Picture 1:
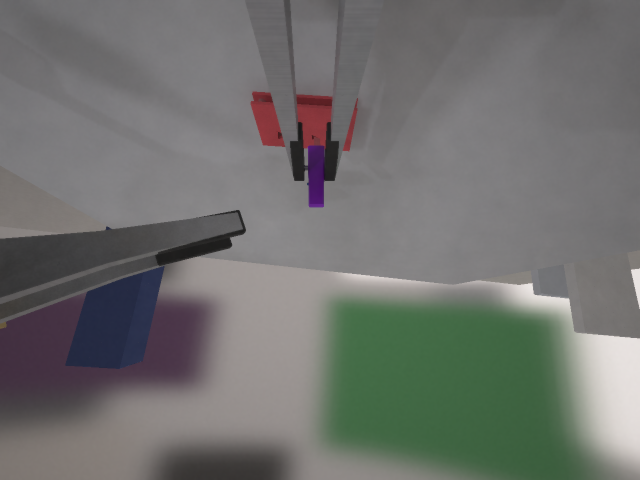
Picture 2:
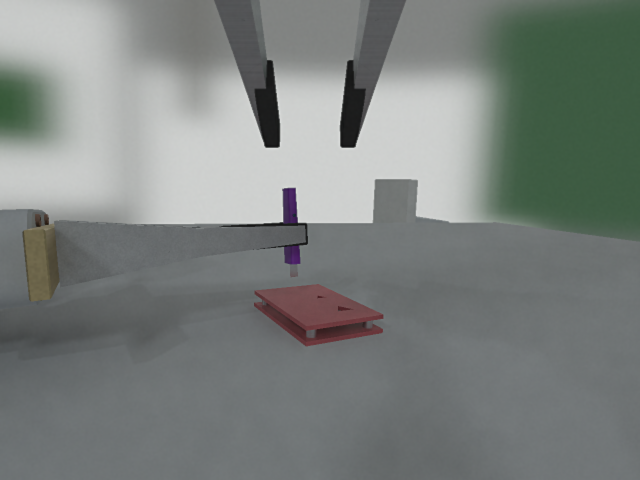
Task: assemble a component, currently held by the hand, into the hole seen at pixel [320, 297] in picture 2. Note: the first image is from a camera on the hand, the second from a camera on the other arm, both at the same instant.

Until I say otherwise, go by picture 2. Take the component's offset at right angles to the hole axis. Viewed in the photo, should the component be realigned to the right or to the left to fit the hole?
Right

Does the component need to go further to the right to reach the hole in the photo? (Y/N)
Y

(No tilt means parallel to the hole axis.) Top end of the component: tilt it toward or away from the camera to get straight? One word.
toward

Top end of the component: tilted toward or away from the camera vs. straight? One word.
away

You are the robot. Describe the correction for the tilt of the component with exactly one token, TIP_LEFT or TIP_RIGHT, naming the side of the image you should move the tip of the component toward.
TIP_LEFT

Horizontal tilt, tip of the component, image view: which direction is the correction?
Left

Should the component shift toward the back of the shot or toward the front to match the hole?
Toward the back
